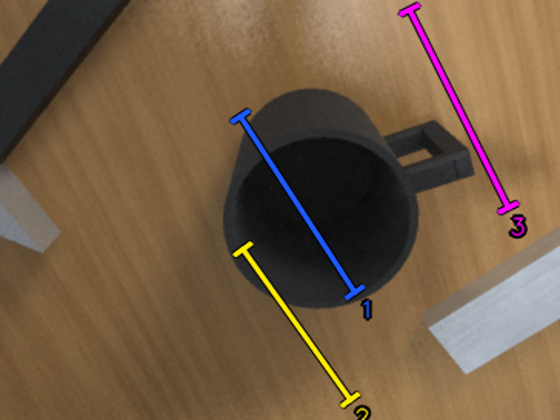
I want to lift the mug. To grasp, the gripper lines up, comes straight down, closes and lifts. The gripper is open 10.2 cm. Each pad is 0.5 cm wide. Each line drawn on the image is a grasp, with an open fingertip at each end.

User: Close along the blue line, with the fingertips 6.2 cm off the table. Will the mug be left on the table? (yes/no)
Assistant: no
